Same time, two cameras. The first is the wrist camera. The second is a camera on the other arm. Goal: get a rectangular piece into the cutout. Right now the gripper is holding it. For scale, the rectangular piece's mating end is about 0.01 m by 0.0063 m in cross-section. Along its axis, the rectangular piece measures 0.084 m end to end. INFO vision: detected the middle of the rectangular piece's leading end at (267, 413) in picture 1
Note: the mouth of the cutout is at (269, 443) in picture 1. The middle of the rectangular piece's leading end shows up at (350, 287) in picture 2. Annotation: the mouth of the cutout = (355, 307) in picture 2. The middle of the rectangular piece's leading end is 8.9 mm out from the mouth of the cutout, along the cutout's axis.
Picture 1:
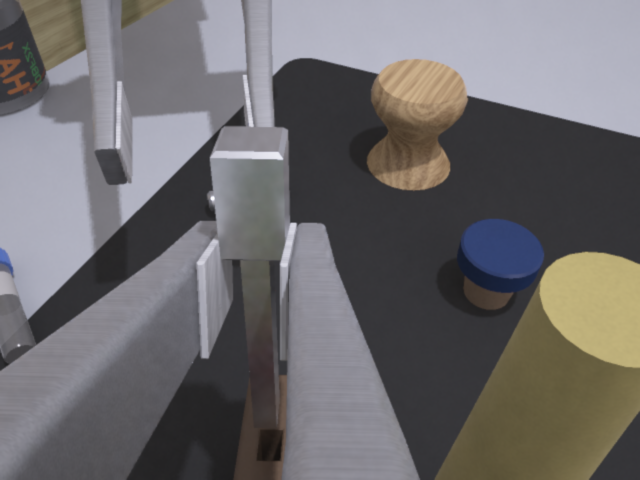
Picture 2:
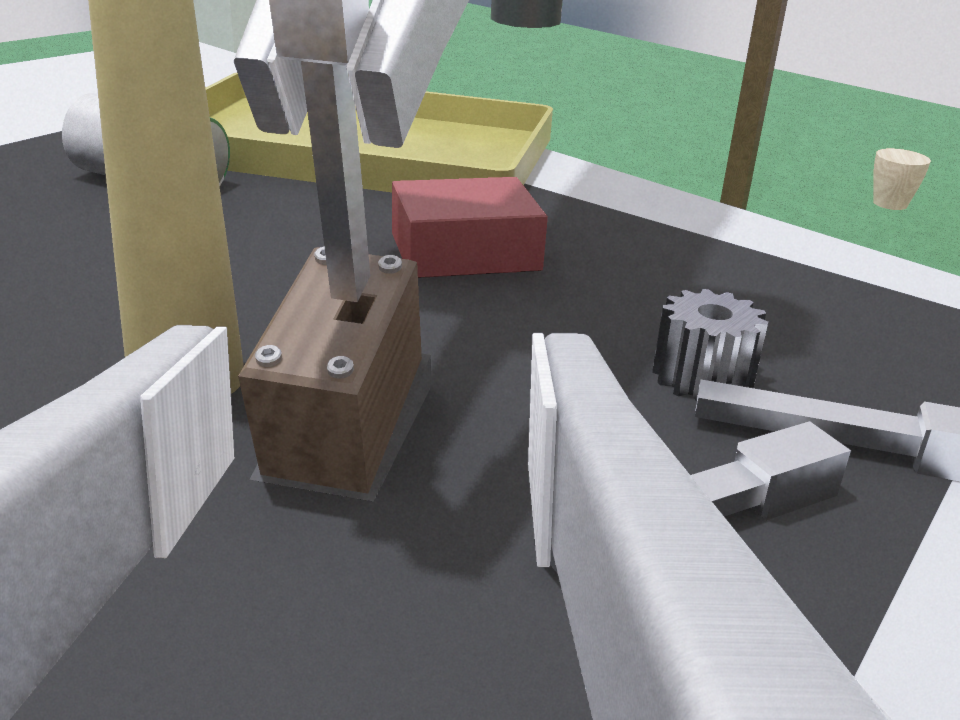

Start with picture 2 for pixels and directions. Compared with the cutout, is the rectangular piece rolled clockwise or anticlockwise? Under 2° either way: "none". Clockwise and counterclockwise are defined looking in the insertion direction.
none
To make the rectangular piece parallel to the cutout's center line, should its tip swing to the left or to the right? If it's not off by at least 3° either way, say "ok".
ok
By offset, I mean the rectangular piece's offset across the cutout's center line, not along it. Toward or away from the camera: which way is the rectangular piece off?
Toward the camera
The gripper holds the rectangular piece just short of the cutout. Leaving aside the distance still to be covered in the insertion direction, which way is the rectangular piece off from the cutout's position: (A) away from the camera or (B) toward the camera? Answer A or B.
B
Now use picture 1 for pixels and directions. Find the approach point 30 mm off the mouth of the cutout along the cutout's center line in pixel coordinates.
(265, 370)
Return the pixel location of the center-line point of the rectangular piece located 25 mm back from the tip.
(263, 349)
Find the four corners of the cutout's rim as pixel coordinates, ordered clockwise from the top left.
(260, 428), (283, 428), (280, 460), (256, 459)
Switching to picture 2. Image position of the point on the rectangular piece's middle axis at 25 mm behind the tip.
(341, 195)
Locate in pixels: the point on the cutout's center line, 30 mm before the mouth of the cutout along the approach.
(344, 201)
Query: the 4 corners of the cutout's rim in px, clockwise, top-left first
(348, 292), (375, 295), (362, 322), (335, 318)
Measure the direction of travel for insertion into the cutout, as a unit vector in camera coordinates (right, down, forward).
[0.00, 0.74, 0.67]
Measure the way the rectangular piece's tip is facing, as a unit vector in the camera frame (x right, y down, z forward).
[0.00, 0.74, 0.67]
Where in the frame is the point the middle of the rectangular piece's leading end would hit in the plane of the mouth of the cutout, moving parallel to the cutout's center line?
(354, 316)
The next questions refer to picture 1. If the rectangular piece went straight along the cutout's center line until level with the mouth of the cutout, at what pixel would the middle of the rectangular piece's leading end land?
(268, 433)
